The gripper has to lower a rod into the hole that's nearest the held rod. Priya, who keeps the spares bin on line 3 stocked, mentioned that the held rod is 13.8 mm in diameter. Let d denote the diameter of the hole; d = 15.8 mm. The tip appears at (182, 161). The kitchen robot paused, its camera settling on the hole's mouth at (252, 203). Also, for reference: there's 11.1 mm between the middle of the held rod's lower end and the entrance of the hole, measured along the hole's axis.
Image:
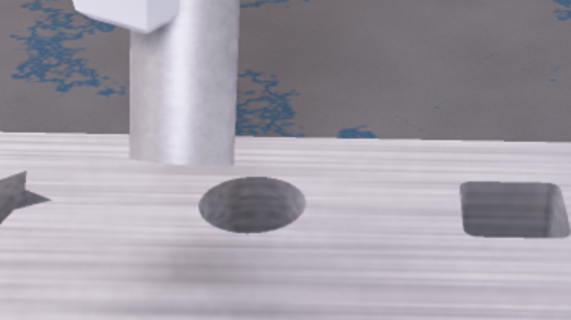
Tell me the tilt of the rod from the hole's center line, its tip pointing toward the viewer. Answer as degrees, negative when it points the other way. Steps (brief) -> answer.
If it were straight, the rod would be seen about 61° from end-on
It's seen about 86° from end-on
Its top leans 86 - 61 = 25° away from the viewer, so its tip points toward the viewer
=> 25
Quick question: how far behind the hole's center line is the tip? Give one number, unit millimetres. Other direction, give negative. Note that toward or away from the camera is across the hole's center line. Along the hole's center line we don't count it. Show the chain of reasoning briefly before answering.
Tip at (182, 161), hole at (252, 203)
Gap along the axis ≈ 11.1 mm
Pushed straight in, it lands at (190, 230)
Its miss has a component of 22.1 px toward the viewer
Scale that way ≈ 3.73 px/mm
Offset = 22.1 / 3.73 = 5.9 mm
=> -5.9
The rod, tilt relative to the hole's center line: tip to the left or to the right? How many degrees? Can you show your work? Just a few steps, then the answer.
Tip at (182, 161)
10 mm back along its center line: (183, 83)
If it were straight, that would be at (173, 91)
The difference has a component of 10.4 px to the right
At about 7.81 px/mm, that's 10.4 / 7.81 = 1.3 mm
Its top leans asin(1.3 / 10) = 7° that way, so its tip points to the left
=> 7° left
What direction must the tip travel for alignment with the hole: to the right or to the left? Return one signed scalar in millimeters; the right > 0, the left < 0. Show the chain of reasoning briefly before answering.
Tip at (182, 161), hole at (252, 203)
Gap along the axis ≈ 11.1 mm
Pushed straight in, it lands at (190, 230)
Its miss has a component of 64.0 px to the left
Scale that way ≈ 6.98 px/mm
Offset = 64.0 / 6.98 = 9.2 mm
=> 9.2
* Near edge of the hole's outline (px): (256, 233)
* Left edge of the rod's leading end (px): (129, 157)
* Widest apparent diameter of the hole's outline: 107 px
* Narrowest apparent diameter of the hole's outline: 57 px
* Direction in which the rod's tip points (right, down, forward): [-0.07, 0.96, 0.27]
